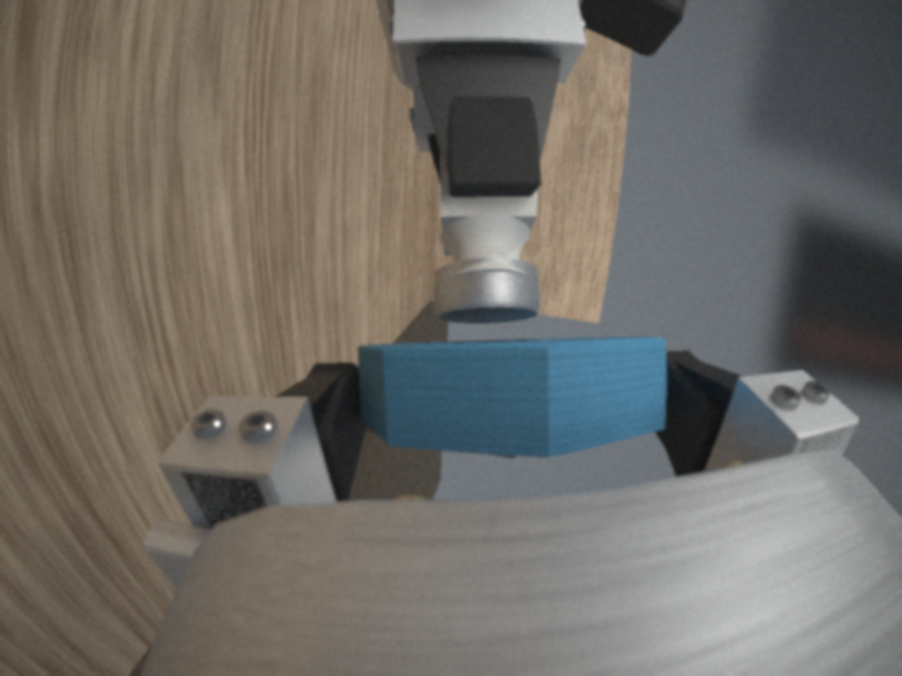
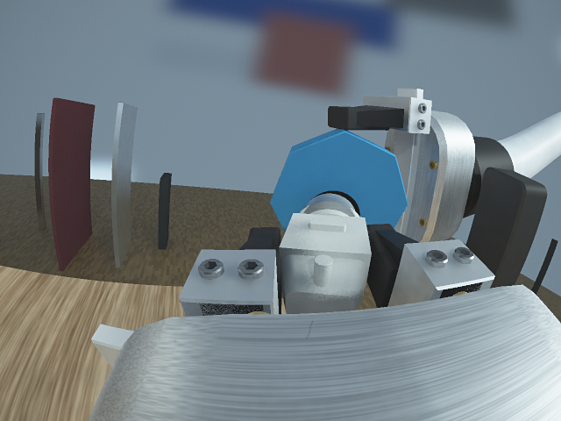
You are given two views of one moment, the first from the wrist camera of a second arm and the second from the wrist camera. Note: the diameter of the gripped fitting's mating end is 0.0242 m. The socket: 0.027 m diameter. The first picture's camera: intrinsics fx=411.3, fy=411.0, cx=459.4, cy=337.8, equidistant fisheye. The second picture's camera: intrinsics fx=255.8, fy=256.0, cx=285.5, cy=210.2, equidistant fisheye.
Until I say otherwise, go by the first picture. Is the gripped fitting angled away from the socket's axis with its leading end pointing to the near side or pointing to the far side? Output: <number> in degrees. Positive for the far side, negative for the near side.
-6.8
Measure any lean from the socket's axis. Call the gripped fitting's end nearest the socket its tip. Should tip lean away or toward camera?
away
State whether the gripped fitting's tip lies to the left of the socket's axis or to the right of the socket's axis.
right
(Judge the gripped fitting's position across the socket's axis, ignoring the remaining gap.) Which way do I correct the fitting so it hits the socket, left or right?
left
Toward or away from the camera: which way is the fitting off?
Away from the camera
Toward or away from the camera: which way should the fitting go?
Toward the camera
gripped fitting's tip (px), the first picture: (488, 316)
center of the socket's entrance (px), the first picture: (478, 341)
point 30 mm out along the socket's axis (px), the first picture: (474, 211)
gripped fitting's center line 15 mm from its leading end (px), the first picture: (485, 253)
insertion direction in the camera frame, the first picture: [0.03, 1.00, 0.00]
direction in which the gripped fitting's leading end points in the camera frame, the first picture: [0.03, 0.99, -0.11]
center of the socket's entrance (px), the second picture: (332, 217)
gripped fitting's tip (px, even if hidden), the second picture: (329, 217)
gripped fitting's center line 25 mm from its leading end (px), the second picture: (326, 247)
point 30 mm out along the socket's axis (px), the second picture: (338, 252)
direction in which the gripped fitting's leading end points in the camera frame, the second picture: [0.19, -0.40, 0.90]
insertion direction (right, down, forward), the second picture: [0.08, -0.41, 0.91]
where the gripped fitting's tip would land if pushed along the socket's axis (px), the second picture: (328, 212)
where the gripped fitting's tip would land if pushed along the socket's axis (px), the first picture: (488, 340)
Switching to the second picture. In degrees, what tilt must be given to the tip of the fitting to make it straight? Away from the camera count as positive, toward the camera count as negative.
-1.8°
